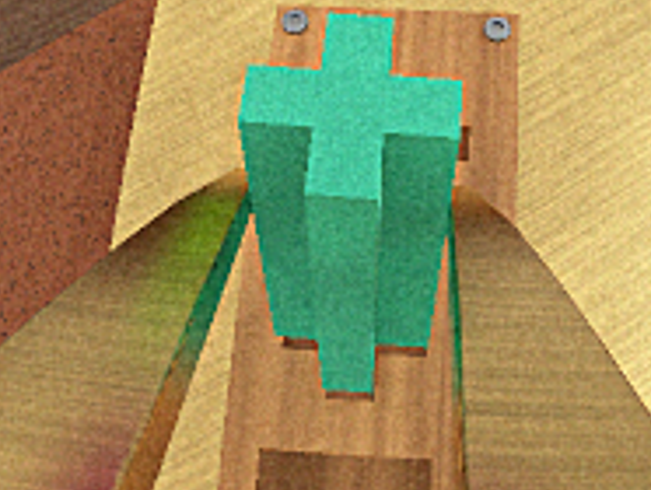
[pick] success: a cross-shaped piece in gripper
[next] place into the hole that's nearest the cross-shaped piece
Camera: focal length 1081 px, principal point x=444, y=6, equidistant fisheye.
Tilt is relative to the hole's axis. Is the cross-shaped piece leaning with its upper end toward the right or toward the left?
Its upper end is leaning toward the right.
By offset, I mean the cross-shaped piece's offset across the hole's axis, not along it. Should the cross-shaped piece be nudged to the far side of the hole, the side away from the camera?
Yes
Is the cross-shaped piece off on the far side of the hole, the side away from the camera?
No
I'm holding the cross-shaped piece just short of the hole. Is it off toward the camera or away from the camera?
It's off toward the camera.
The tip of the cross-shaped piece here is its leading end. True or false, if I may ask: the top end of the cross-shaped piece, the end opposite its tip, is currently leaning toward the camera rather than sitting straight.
False
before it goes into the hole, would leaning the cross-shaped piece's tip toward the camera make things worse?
yes
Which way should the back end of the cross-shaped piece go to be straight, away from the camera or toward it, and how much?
Toward the camera, 5.8 degrees.
